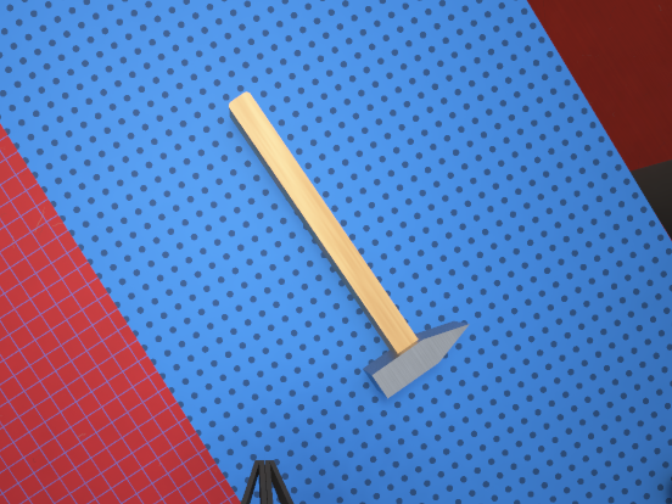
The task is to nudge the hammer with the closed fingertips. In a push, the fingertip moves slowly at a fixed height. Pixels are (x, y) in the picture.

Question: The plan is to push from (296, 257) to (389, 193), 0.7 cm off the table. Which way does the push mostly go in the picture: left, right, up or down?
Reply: right

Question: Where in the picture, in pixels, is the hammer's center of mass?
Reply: (395, 337)

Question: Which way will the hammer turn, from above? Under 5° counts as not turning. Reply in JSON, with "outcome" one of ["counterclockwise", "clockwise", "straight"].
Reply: {"outcome": "clockwise"}
